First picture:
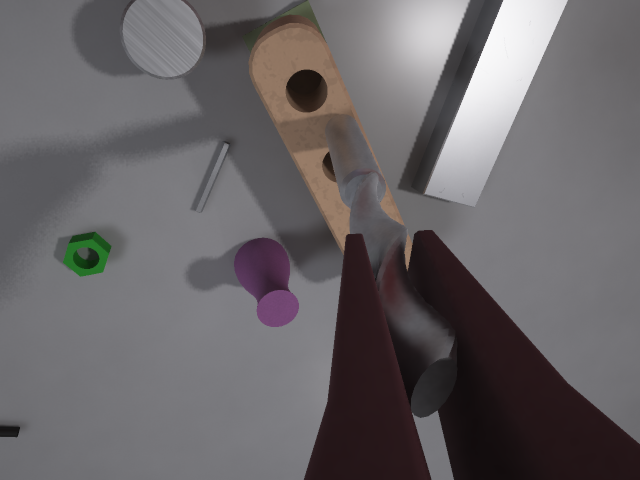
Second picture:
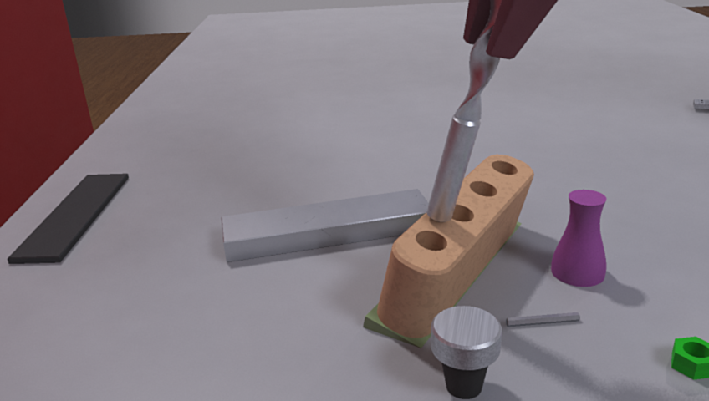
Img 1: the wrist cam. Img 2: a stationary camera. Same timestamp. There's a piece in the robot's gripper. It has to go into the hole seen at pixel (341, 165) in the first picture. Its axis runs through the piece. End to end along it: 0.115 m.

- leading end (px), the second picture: (438, 216)
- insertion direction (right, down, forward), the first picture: [-0.05, -0.50, 0.87]
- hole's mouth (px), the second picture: (459, 212)
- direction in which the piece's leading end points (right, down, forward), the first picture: [-0.05, -0.51, 0.86]
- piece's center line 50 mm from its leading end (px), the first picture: (362, 189)
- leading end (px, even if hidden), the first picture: (341, 130)
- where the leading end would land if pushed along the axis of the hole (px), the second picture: (437, 219)
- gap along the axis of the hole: 1.7 mm
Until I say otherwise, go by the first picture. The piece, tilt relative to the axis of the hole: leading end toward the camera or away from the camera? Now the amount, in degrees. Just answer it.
toward, 1°
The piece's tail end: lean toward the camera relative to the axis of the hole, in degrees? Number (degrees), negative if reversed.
-1
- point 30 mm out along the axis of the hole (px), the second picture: (475, 159)
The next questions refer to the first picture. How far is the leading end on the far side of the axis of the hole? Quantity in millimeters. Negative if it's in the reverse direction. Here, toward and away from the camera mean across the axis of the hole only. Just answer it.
-13.2
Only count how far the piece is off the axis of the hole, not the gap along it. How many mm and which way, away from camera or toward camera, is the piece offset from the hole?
13.2 mm toward the camera.
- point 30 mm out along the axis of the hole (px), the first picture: (351, 199)
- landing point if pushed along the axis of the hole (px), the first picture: (341, 128)
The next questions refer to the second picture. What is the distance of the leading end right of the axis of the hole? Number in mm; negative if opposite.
-8.9
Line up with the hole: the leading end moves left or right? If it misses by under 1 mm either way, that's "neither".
right
